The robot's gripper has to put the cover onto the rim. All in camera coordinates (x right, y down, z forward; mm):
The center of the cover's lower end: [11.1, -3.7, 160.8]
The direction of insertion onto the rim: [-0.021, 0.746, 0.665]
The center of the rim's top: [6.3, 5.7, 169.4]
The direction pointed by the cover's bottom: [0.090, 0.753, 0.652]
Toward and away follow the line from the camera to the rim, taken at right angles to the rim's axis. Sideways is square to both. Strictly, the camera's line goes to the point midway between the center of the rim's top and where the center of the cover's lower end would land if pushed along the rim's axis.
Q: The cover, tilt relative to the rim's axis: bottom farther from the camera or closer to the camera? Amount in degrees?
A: 0 degrees
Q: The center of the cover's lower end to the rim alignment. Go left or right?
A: left
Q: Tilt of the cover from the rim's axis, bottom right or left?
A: right
